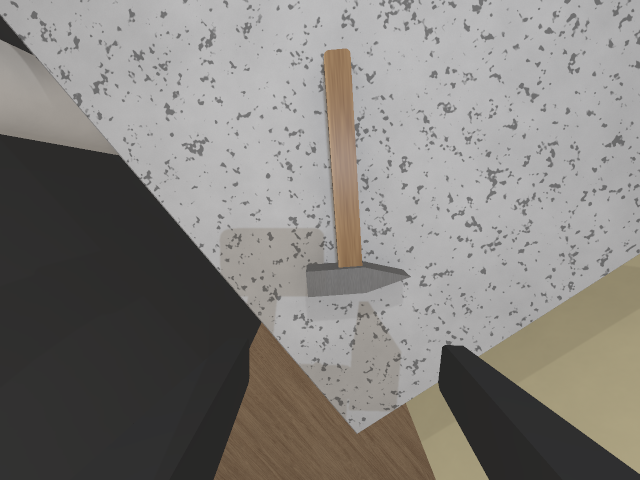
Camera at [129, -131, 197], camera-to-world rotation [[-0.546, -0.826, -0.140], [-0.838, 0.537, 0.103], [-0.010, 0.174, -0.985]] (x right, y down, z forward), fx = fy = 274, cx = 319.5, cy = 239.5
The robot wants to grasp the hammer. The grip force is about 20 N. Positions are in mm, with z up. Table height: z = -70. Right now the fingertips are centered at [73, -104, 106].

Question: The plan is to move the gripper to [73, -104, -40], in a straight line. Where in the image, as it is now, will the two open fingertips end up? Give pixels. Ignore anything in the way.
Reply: [292, 260] and [371, 262]

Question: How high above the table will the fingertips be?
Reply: 30 mm

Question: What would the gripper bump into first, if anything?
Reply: Nothing

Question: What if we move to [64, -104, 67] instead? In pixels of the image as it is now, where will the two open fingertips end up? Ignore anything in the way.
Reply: [279, 326] and [416, 330]

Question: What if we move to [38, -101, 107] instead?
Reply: [295, 435] and [479, 441]

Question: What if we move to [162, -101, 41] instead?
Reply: [182, 169] and [307, 172]

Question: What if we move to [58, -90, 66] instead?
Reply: [264, 348] and [398, 352]
